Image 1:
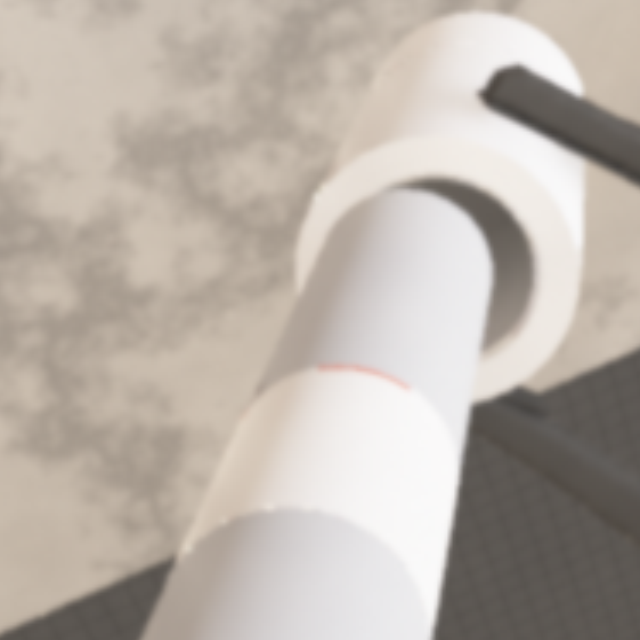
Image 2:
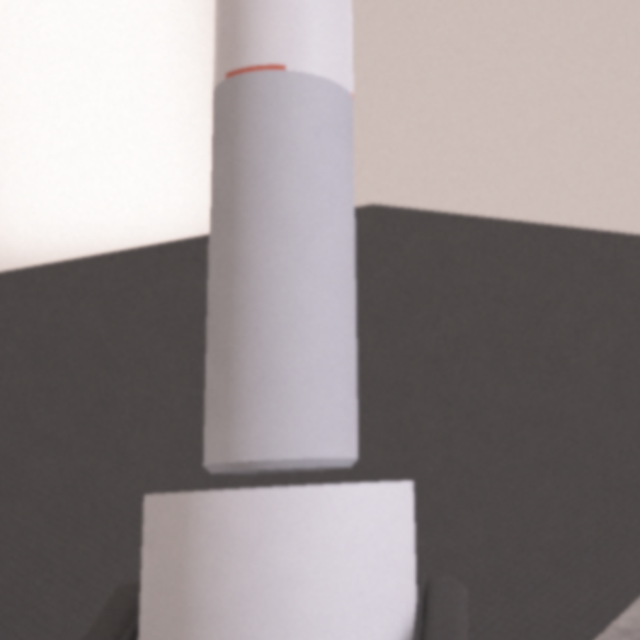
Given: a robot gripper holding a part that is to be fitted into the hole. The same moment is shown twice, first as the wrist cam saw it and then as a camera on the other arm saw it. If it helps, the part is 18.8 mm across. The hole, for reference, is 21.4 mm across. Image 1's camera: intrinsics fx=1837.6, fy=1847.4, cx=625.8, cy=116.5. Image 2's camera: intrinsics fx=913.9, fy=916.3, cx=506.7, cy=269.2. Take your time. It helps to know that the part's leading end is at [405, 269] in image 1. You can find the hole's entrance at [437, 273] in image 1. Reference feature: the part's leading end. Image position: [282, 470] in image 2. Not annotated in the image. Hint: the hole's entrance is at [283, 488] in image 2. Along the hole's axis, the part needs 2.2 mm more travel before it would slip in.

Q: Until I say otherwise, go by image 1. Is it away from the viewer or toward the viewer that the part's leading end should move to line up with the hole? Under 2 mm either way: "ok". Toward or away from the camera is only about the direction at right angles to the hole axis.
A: ok

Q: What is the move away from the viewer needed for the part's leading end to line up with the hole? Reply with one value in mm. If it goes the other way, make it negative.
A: 0

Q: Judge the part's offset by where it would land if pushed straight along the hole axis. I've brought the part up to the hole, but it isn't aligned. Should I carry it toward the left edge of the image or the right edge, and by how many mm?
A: The right edge, 4 mm
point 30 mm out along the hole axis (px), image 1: [410, 381]
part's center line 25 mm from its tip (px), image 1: [378, 357]
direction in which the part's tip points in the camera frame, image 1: [-0.01, -0.26, 0.97]
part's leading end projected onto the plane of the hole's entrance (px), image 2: [282, 488]
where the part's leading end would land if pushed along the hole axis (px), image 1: [407, 262]
